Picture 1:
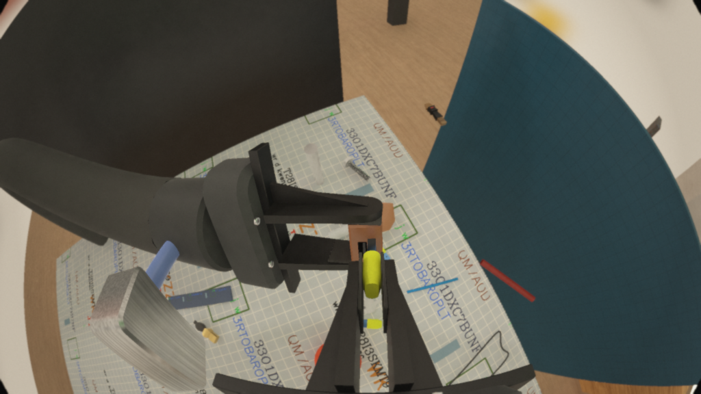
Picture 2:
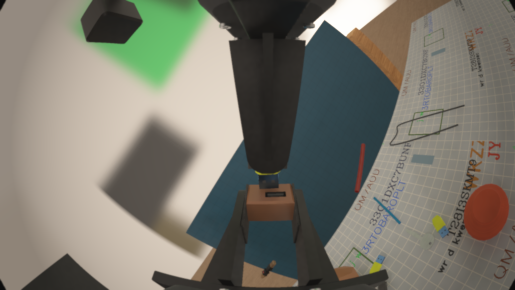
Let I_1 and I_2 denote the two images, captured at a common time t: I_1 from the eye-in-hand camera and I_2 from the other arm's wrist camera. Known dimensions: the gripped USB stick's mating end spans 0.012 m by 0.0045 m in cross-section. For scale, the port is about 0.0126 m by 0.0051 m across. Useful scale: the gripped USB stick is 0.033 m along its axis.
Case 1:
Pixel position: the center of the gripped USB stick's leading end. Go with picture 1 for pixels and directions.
(371, 246)
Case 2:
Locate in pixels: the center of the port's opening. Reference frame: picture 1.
(362, 250)
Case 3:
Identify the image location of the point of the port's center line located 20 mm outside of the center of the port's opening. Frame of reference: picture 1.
(362, 275)
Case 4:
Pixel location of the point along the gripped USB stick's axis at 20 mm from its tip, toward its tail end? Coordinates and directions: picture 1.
(372, 271)
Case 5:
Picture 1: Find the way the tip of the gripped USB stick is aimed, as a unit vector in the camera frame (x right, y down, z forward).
[0.07, -0.44, 0.89]
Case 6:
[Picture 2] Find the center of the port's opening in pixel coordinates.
(275, 194)
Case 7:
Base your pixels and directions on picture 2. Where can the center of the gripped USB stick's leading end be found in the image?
(269, 186)
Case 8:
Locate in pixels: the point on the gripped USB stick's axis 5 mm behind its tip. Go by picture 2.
(268, 180)
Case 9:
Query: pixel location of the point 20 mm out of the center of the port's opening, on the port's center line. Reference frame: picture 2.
(275, 165)
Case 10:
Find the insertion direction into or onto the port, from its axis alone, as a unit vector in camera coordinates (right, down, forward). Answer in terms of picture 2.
[0.05, 0.91, 0.41]
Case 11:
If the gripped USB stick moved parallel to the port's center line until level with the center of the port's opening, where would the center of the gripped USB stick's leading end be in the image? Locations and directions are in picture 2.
(269, 189)
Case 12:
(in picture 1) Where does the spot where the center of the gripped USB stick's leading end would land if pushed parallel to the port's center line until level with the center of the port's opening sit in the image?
(371, 244)
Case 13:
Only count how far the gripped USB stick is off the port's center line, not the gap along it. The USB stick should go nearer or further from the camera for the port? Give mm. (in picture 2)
Nearer, 5 mm.
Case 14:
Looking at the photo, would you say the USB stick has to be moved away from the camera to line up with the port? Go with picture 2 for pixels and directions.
No
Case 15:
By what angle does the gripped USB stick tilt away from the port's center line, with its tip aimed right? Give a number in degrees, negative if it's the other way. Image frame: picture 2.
2.0
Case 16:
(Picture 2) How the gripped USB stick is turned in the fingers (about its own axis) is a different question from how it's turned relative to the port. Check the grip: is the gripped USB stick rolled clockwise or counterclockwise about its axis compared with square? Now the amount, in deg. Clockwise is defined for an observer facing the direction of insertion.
0.0°
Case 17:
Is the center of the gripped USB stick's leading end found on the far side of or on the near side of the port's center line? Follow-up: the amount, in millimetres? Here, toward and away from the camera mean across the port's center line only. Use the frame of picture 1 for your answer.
Near side, 4 mm
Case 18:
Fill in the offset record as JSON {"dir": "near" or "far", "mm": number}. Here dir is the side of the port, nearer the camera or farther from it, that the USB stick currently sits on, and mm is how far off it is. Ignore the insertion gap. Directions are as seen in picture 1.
{"dir": "near", "mm": 4}
